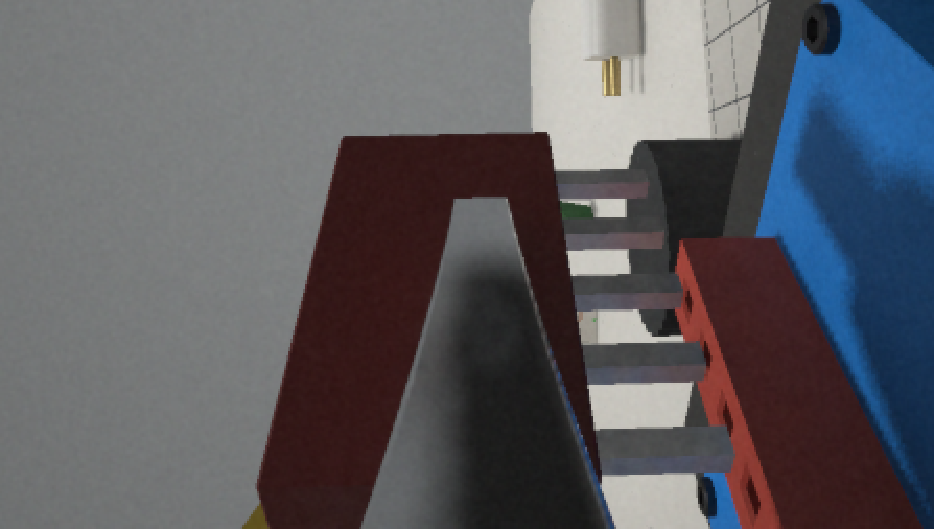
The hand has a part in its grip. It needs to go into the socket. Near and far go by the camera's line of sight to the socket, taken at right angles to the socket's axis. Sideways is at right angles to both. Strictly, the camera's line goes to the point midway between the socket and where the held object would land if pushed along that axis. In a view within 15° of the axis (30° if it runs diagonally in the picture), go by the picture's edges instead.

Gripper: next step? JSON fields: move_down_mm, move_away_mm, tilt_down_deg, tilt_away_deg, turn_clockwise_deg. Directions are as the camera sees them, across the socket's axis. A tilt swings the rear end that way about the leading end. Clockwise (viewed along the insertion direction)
{"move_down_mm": 12.2, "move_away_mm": 11.2, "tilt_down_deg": -1, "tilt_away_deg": 0, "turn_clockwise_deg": -2}
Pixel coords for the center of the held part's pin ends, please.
(679, 290)
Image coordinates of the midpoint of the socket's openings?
(724, 418)
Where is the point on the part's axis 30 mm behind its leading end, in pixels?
(378, 298)
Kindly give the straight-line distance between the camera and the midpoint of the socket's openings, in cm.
9.2 cm
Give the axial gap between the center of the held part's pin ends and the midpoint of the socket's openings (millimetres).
6.3 mm
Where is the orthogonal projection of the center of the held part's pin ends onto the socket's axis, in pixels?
(666, 419)
